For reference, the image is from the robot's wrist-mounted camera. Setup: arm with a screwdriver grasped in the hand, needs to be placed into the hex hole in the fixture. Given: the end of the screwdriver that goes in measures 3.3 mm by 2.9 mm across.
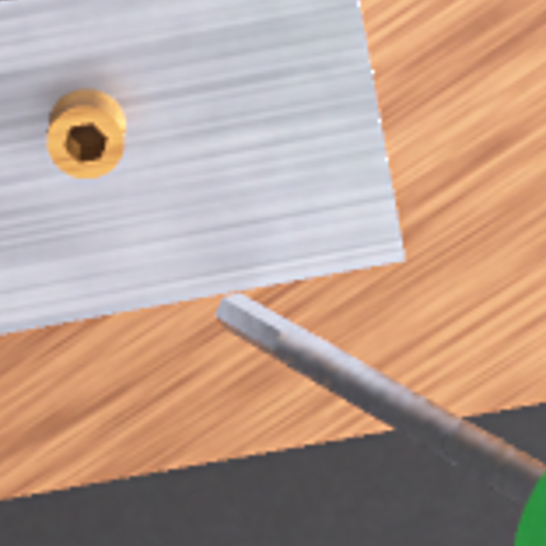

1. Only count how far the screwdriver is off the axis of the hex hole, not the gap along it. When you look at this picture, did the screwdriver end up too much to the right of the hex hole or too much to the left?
right
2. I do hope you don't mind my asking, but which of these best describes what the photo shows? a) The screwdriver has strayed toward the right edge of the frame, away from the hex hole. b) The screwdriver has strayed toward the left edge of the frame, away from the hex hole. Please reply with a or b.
a
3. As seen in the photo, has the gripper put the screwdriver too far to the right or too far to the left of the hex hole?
It has put it too far to the right.
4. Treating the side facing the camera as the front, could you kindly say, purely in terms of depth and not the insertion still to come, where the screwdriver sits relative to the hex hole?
Behind it
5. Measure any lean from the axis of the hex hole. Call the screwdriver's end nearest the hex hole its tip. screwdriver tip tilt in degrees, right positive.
-29
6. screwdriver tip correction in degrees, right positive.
29
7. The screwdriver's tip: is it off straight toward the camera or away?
Away, by 6°.
